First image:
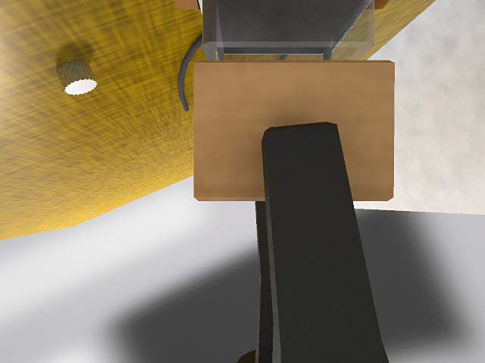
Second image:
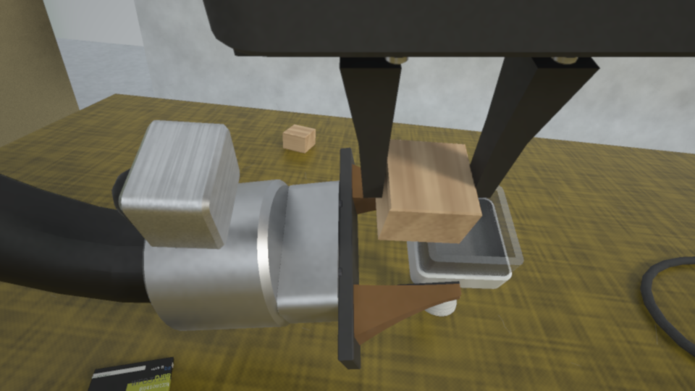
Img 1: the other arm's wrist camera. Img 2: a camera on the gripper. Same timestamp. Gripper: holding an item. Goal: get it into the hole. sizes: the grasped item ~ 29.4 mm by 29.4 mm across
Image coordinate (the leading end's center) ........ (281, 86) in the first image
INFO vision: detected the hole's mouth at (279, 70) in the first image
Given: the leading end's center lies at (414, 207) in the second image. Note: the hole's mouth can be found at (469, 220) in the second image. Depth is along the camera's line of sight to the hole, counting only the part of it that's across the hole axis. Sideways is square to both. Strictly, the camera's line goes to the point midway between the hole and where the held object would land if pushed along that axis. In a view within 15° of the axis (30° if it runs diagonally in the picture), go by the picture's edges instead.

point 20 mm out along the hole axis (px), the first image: (279, 143)
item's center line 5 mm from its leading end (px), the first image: (281, 112)
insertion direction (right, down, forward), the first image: [0.00, -1.00, -0.02]
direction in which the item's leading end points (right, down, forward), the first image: [0.00, -1.00, -0.02]
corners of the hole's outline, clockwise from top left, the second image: (426, 186), (497, 190), (515, 257), (436, 254)
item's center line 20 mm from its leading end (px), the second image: (429, 175)
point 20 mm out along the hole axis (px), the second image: (489, 193)
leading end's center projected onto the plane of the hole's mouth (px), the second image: (406, 222)
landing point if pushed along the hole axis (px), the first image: (281, 24)
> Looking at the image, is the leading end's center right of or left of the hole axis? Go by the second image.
left
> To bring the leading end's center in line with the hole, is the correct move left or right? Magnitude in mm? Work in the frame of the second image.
right, 20.3 mm
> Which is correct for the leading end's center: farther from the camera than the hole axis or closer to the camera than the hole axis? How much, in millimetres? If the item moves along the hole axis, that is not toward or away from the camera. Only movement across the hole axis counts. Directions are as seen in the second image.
closer, 17.2 mm
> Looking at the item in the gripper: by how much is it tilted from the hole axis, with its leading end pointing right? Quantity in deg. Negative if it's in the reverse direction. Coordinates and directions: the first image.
0
